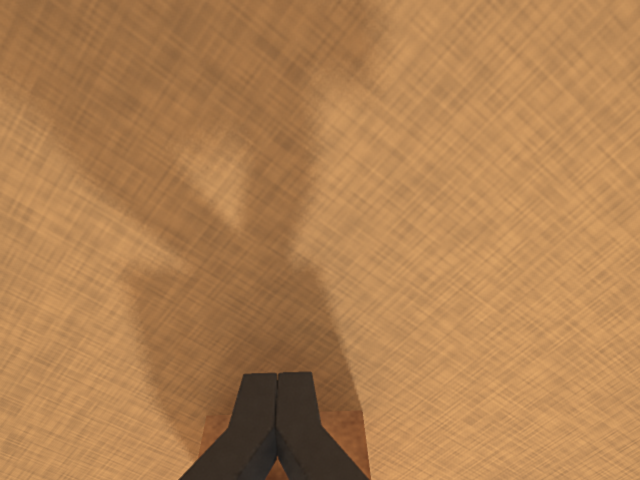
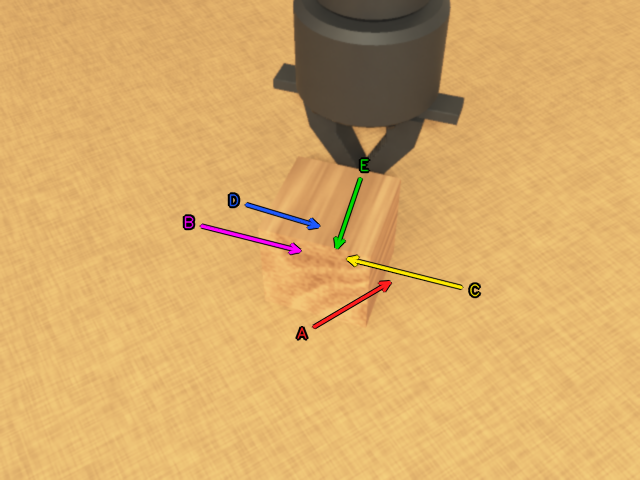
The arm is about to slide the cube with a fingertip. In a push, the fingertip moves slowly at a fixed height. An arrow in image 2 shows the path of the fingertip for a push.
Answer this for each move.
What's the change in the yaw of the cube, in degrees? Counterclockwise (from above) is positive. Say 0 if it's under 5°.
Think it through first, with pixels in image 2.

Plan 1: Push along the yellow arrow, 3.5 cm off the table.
Center of mass: (331, 241)
Path: (461, 287) to (348, 259)
Looking along the push, its line passes 1.6 cm left of the center of mass.
Pushing on the left turns it clockwise.
Answer: -21
